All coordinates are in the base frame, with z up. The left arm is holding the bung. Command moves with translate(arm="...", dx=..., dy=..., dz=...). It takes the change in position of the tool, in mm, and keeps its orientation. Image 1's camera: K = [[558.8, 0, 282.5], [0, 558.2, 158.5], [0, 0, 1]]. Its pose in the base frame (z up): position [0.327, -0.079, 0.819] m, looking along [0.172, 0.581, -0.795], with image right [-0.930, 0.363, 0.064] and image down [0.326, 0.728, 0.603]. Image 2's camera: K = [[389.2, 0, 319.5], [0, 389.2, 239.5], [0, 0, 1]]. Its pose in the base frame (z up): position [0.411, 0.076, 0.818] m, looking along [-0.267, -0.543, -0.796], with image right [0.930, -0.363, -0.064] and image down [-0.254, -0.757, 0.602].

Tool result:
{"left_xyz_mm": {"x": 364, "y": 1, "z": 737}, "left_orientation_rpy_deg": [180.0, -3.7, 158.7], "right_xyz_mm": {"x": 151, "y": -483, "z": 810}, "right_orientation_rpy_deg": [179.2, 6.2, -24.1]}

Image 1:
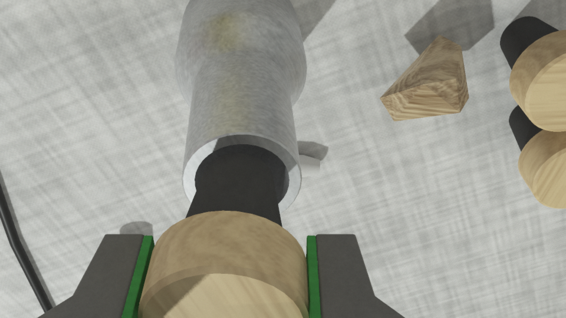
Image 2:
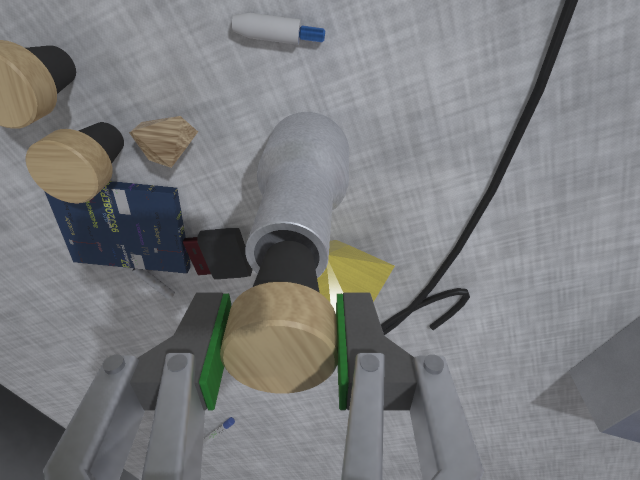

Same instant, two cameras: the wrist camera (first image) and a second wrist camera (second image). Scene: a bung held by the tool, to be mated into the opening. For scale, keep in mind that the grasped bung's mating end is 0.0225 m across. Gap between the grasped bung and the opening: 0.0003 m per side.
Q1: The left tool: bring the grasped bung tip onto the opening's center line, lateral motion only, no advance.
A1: translate(arm="left", dx=-1, dy=1, dz=0)
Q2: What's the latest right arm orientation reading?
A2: [179.2, 6.2, -24.1]
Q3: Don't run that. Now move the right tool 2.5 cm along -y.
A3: translate(arm="right", dx=0, dy=-25, dz=0)
